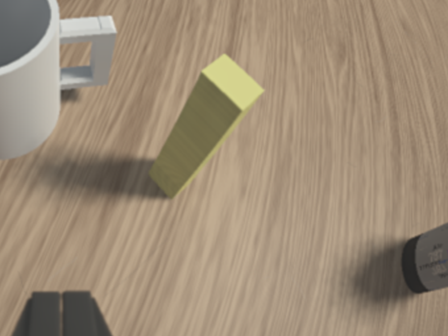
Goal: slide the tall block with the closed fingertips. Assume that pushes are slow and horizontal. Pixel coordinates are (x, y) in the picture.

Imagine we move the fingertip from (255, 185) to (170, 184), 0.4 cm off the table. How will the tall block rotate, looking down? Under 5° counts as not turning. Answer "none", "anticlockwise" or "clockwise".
clockwise
